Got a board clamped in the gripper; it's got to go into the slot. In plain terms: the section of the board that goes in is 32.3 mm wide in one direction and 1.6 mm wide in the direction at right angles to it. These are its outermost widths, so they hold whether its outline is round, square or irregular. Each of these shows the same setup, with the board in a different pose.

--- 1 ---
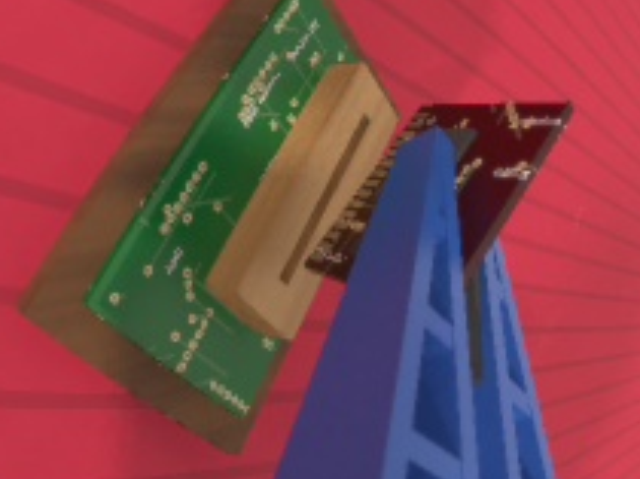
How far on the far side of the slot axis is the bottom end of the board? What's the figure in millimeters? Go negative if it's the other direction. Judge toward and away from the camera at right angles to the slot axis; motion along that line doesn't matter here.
+1

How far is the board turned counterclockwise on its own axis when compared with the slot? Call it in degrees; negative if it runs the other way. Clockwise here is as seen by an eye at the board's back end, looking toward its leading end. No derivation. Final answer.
-1

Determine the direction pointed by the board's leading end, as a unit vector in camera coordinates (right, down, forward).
[-0.64, 0.01, 0.77]

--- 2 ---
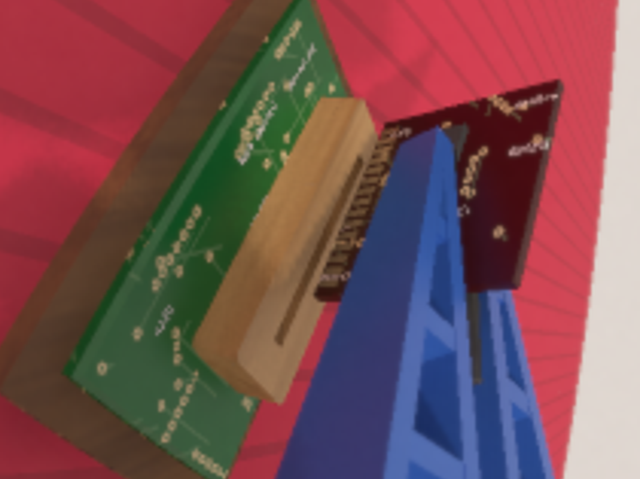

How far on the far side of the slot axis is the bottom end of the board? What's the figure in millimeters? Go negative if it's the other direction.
+5

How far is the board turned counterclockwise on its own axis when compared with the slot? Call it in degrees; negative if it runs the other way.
+1

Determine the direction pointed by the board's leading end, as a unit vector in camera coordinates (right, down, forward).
[-0.81, 0.21, 0.54]

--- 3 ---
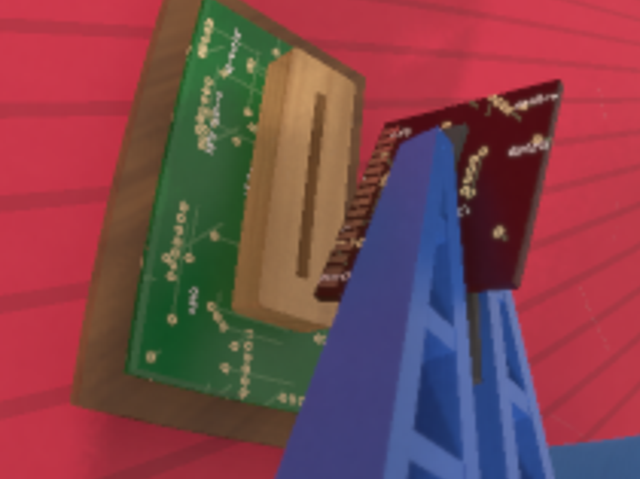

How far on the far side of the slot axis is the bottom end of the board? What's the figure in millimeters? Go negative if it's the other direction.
-4

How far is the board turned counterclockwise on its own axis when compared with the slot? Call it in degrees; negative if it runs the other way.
-17

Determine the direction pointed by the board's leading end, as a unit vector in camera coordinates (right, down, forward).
[-0.81, 0.21, 0.54]

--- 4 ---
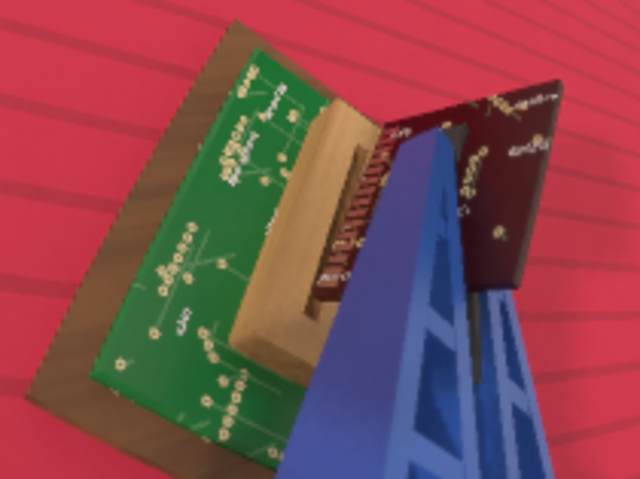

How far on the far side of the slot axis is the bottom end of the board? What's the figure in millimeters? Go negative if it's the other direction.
+2

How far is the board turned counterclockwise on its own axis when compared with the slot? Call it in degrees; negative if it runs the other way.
0

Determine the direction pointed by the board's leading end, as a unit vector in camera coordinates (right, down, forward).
[-0.81, 0.21, 0.54]

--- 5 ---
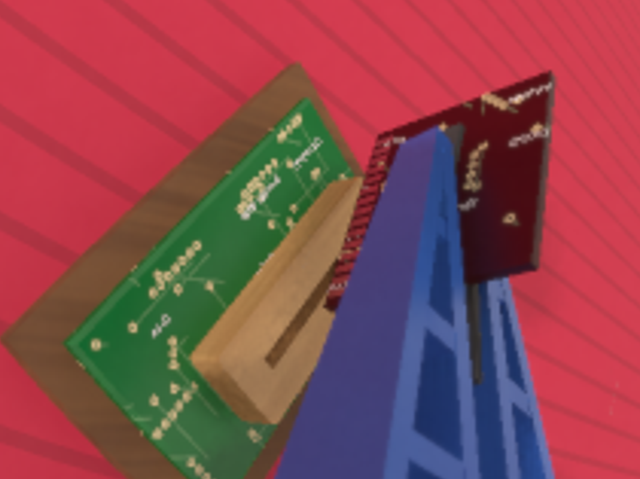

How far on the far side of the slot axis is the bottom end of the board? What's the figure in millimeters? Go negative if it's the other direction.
-4

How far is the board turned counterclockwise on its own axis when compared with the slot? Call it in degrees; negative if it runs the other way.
+15

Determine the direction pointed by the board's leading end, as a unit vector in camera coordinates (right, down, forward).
[-0.82, 0.31, 0.48]

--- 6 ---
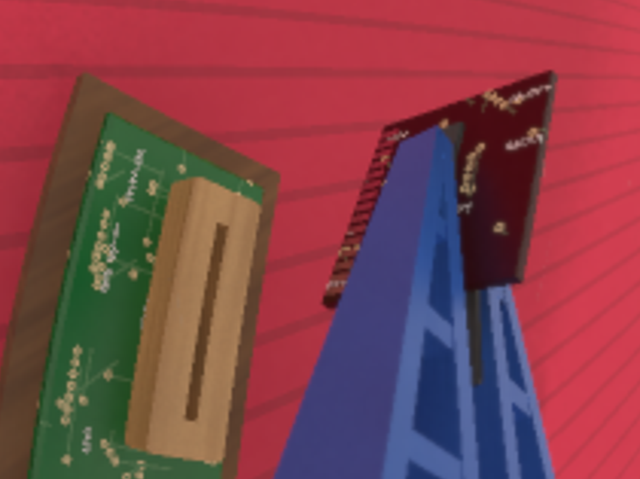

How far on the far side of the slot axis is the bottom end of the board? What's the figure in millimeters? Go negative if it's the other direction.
+11

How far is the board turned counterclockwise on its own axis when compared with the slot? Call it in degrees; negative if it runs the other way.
-16

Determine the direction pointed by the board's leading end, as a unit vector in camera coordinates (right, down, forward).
[-0.79, 0.27, 0.56]

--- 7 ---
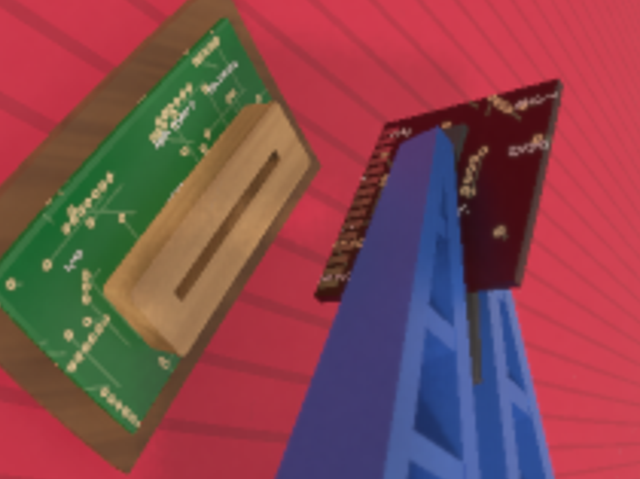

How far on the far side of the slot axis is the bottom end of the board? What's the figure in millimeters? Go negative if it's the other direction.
+3

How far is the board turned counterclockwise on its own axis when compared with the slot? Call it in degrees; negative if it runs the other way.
+8

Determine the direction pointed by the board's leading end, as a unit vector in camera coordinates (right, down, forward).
[-0.81, 0.21, 0.54]

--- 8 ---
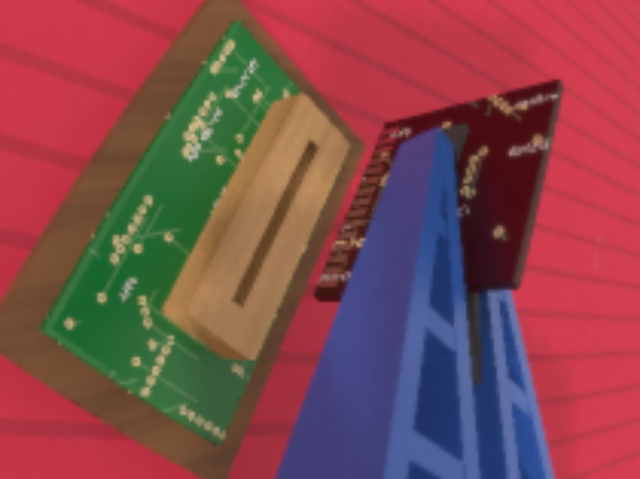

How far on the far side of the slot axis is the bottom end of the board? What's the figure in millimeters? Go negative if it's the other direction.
0

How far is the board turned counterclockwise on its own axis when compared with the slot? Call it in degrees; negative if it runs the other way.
0

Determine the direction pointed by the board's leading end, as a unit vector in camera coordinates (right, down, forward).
[-0.81, 0.21, 0.54]
